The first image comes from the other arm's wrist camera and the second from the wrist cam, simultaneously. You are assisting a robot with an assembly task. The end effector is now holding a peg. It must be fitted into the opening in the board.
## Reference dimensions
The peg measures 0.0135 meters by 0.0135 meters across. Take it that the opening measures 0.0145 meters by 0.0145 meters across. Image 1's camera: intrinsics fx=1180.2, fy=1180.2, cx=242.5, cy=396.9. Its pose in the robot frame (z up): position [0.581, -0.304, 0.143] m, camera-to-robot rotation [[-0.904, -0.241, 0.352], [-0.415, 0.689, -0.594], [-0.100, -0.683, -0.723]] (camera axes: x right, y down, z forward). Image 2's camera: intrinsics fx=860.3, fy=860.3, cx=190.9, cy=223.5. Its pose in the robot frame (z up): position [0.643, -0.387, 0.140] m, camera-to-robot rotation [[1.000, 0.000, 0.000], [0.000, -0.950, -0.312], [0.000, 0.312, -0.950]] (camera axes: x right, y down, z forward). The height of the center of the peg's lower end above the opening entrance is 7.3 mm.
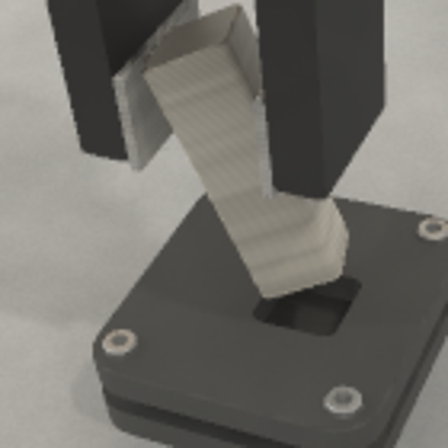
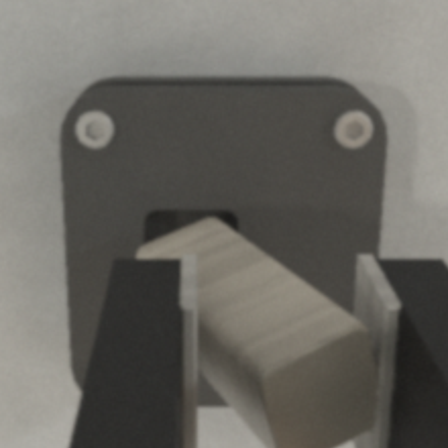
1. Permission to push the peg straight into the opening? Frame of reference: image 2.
No. Tilt the peg's rear end 21° left, pivoting on its tip. Turn it 17° clockwise, as seen from its rear end. Then slide it straight in.
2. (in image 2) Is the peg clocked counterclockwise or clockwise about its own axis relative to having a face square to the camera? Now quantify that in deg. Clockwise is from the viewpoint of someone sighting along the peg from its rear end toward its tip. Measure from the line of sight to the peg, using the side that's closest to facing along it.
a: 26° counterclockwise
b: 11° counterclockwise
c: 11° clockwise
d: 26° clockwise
d
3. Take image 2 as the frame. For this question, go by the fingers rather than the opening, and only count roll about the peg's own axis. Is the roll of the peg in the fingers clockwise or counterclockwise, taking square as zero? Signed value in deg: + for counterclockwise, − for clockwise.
17
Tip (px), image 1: (306, 266)
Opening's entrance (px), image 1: (307, 299)
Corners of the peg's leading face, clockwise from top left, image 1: (276, 253), (347, 232), (339, 279), (264, 300)
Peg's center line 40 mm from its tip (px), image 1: (193, 41)
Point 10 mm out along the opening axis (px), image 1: (303, 251)
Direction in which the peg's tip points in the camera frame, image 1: [0.42, 0.72, 0.55]
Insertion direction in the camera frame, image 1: [0.10, 0.68, 0.72]
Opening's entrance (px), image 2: (191, 254)
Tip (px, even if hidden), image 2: (188, 271)
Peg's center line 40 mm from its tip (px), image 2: (322, 396)
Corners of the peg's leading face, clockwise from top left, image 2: (136, 250), (215, 216), (236, 290), (161, 324)
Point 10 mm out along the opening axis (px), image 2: (191, 278)
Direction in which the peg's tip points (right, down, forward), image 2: [-0.36, -0.28, 0.89]
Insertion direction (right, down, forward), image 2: [0.00, -0.31, 0.95]
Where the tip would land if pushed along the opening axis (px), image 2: (188, 253)
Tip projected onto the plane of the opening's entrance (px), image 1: (309, 300)
